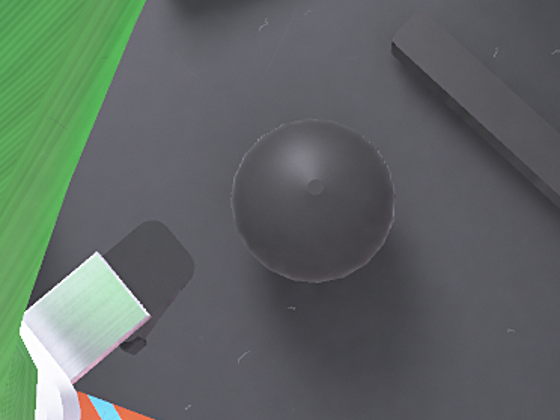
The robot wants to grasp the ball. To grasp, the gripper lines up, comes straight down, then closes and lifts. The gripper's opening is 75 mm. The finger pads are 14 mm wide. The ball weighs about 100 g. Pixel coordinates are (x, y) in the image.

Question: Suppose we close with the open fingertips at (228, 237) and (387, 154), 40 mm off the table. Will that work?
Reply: Yes
